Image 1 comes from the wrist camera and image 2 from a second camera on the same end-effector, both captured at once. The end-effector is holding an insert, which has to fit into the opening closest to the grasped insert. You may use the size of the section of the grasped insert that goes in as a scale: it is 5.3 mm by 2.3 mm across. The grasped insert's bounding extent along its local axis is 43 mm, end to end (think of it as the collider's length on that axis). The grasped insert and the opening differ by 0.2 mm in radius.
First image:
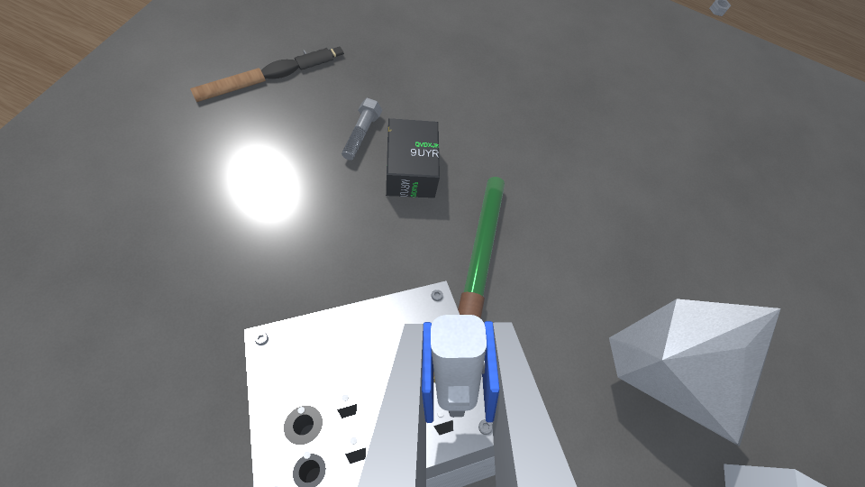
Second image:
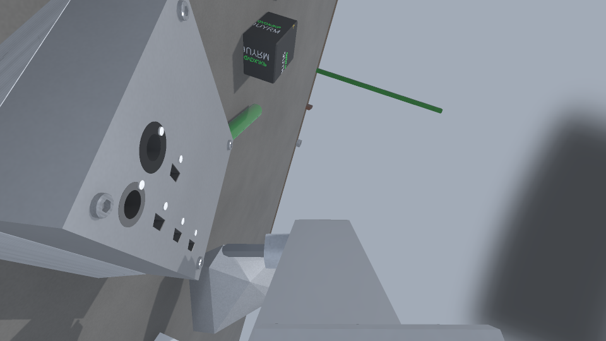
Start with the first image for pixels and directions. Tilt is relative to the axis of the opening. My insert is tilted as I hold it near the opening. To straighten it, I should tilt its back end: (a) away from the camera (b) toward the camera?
b
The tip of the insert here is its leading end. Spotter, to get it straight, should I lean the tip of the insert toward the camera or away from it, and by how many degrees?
Away from the camera, 4°
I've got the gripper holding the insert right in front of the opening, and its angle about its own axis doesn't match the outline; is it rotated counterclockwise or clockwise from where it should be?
It's rotated 18° clockwise from where it should be.
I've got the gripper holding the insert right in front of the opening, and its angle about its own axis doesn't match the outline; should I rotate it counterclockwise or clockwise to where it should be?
Rotate it 18° counterclockwise.
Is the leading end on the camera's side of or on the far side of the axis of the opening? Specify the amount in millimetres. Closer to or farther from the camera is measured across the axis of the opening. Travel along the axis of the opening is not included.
far side, 1.8 mm
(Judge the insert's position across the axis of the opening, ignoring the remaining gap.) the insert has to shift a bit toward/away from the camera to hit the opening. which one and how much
toward, 1.8 mm
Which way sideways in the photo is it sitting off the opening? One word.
right
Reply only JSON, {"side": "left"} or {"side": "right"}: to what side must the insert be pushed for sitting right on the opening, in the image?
{"side": "left"}
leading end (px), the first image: [456, 414]
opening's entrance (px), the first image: [444, 427]
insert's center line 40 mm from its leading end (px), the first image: [458, 342]
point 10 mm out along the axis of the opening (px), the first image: [447, 418]
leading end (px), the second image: [223, 250]
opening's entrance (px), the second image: [191, 245]
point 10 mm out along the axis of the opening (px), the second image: [221, 249]
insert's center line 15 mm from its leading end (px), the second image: [268, 251]
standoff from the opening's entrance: 9.8 mm
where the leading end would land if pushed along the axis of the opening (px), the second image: [193, 247]
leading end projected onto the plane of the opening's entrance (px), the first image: [453, 424]
